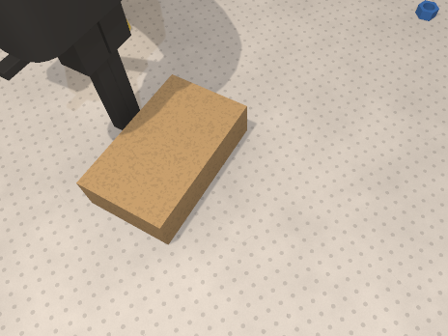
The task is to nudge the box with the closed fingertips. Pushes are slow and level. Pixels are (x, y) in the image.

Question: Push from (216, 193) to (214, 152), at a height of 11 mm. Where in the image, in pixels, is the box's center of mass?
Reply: (170, 153)

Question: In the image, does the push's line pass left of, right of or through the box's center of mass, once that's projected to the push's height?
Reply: Right of it

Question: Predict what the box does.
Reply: It slides, and turns counterclockwise by about 10° (seen from above).
